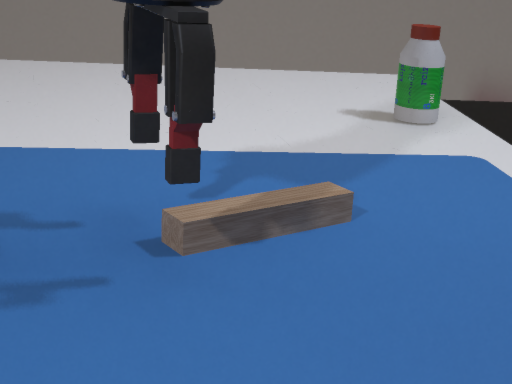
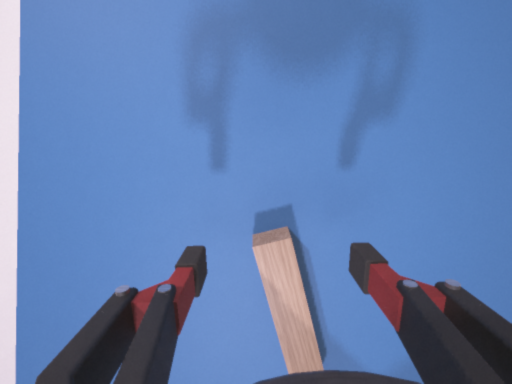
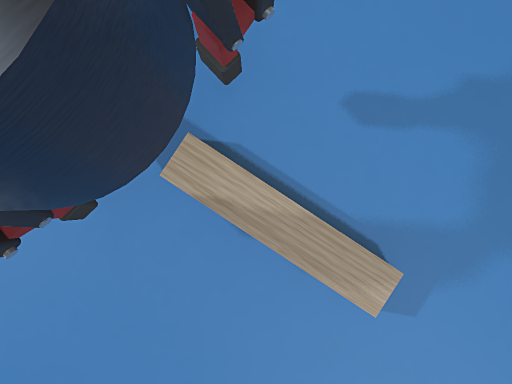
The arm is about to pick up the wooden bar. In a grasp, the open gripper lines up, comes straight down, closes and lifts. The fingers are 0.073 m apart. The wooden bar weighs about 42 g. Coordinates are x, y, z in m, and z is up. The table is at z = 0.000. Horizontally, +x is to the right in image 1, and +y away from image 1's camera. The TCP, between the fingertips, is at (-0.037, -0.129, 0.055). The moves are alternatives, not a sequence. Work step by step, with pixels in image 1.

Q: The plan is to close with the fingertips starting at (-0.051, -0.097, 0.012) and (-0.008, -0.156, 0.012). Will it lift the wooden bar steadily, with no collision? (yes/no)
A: Open fingertips: (145, 211) and (209, 250)
Their height above the table: 0.012 m
Way in: clear.
The fingers overlap it by 0.009 m from their tips.
Width at the pads: 0.025 m
Once gripped, the pads press on it head-on.
Weight: about 42 g
Center of mass: (261, 215), 0.062 m horizontally from the middle of where it's gripped
The pads can hold that.
Answer: yes

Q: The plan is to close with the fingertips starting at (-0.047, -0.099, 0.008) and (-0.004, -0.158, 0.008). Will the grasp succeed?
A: Open fingertips: (150, 218) and (214, 258)
Their height above the table: 0.008 m
Way in: clear.
The fingers overlap it by 0.013 m from their tips.
Width at the pads: 0.025 m
Once gripped, the pads press on it head-on.
Weight: about 42 g
Center of mass: (261, 215), 0.061 m horizontally from the middle of where it's gripped
The pads can hold that.
Answer: Yes.

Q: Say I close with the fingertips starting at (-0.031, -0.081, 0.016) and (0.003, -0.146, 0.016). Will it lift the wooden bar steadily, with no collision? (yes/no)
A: Open fingertips: (180, 198) and (229, 237)
Their height above the table: 0.016 m
Way in: clear.
The fingers overlap it by 0.005 m from their tips.
Width at the pads: 0.027 m
Once gripped, the pads press on it about 5° from head-on.
Weight: about 42 g
Center of mass: (261, 215), 0.043 m horizontally from the middle of where it's gripped
The pads can hold that.
Answer: yes

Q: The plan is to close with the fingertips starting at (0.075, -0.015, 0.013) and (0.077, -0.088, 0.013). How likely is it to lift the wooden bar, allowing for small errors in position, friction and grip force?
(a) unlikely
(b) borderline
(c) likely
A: Open fingertips: (333, 180) and (346, 214)
Their height above the table: 0.013 m
Way in: clear.
The fingers overlap it by 0.007 m from their tips.
They meet a corner or a slope.
That's too steep for friction to hold.
Answer: a

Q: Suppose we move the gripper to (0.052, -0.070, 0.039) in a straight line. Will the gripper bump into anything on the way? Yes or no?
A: Path of the gripper's tip: (161, 159) to (309, 166)
Height above the table: 0.055 m to 0.039 m
Nothing is in the way.
Answer: No

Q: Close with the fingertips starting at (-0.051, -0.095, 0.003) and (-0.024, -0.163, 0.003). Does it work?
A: Open fingertips: (145, 223) and (177, 268)
Their height above the table: 0.003 m
Way in: clear.
The fingers overlap it by 0.018 m from their tips.
They meet a corner or a slope.
That's too steep for friction to hold.
Answer: No

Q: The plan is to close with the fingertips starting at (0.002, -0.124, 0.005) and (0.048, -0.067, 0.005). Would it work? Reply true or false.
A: Open fingertips: (227, 241) and (299, 213)
Their height above the table: 0.005 m
Way in: a finger hits the wooden bar at (312, 193).
Answer: false

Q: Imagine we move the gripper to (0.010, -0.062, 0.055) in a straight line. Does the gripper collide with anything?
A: Path of the gripper's tip: (161, 159) to (245, 135)
Height above the table: 0.055 m to 0.055 m
Nothing is in the way.
Answer: No
